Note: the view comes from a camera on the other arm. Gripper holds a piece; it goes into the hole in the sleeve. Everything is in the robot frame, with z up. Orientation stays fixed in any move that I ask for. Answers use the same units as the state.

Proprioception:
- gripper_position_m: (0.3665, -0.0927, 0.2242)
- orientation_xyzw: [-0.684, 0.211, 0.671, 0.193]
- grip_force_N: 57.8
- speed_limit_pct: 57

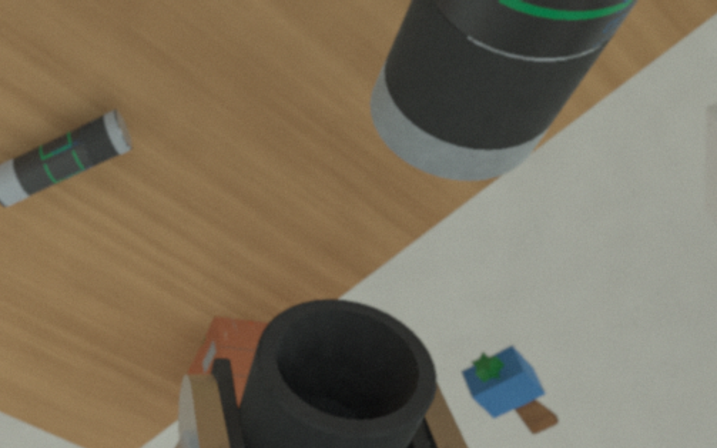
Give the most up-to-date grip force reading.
57.8 N
